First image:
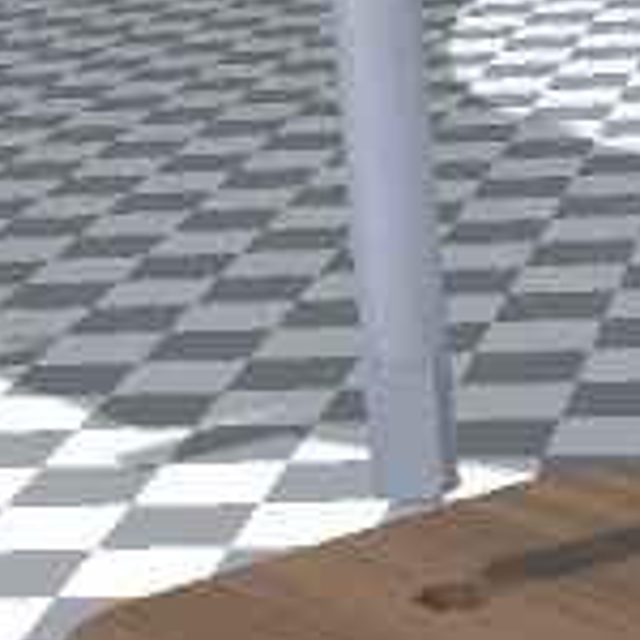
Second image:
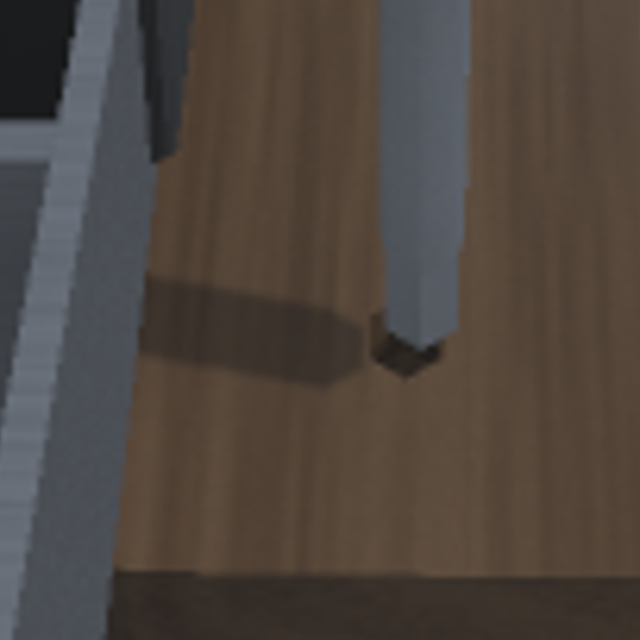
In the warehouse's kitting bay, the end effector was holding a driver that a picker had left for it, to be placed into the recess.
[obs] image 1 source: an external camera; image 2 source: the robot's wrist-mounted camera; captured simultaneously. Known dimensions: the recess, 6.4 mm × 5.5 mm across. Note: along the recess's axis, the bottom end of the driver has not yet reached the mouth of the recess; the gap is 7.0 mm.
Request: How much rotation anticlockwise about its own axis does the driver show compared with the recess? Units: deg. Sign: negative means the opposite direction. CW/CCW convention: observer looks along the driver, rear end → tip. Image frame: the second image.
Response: 0
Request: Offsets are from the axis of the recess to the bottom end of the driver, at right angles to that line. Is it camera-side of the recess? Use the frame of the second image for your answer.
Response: Yes.
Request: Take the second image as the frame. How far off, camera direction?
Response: 2.1 mm too close to the camera.
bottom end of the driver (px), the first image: (417, 493)
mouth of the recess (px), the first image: (457, 595)
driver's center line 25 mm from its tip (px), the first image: (386, 130)
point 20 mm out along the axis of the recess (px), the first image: (434, 307)
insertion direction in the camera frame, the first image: [0.09, 0.99, 0.14]
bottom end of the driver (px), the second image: (421, 311)
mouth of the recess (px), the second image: (406, 336)
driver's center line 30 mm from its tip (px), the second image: (425, 53)
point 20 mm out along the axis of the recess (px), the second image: (407, 176)
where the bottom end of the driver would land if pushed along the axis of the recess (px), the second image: (421, 365)
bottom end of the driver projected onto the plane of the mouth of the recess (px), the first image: (425, 593)
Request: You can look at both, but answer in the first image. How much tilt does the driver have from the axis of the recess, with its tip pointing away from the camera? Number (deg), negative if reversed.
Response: 0
